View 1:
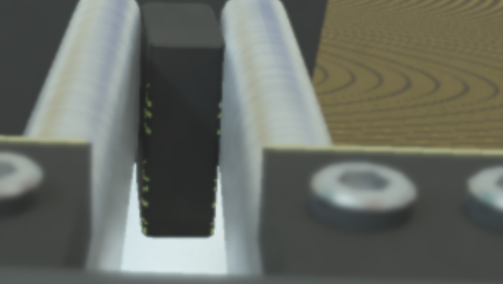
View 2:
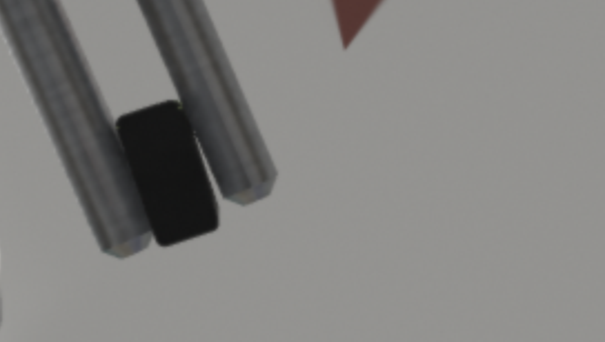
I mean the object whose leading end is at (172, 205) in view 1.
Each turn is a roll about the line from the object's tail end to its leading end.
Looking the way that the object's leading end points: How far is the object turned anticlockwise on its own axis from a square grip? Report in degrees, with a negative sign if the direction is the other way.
5
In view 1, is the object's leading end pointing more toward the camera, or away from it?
away
